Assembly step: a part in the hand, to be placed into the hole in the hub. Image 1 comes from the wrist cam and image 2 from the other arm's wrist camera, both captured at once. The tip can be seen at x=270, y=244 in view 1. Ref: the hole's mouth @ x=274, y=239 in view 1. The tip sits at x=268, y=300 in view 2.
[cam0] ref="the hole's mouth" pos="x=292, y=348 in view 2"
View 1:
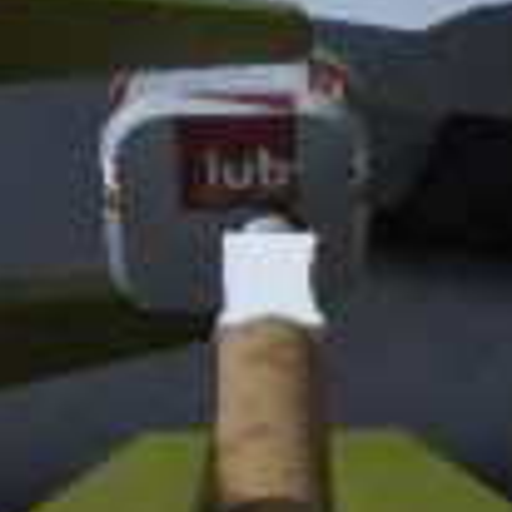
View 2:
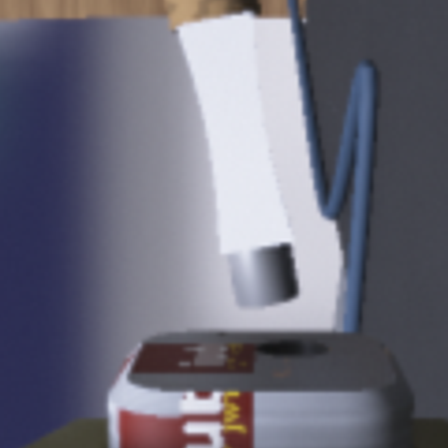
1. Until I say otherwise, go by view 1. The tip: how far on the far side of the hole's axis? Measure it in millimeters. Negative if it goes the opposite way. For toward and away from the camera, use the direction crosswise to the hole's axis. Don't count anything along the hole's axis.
-3
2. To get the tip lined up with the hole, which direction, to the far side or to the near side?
far side
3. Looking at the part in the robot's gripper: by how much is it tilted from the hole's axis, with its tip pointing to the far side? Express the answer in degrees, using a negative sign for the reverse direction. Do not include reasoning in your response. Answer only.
10
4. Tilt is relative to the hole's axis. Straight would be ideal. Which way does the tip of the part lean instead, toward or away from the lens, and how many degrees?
Away from the lens, 10°
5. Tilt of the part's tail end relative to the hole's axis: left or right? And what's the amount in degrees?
0°
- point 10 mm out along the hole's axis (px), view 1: x=275, y=282
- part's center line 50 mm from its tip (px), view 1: x=271, y=443
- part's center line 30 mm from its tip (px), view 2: x=220, y=42
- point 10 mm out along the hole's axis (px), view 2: x=293, y=263
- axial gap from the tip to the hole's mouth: 6 mm
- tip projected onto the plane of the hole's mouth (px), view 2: x=268, y=349
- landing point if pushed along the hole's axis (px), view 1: x=269, y=219
